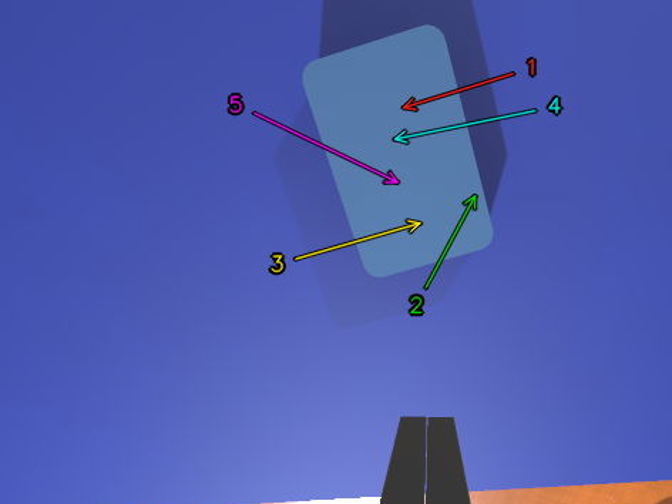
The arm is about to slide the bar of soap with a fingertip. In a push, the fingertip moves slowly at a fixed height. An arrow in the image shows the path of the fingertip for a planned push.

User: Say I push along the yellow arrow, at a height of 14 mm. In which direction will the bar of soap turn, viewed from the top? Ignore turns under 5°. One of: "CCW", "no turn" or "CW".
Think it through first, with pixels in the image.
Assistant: The push goes from (295, 259) to (419, 223).
In the image, it goes mostly right.
The center of mass is at (403, 159).
The push's line passes below the center of mass.
Pushing right, below the center of mass, turns it counterclockwise.
Answer: CCW
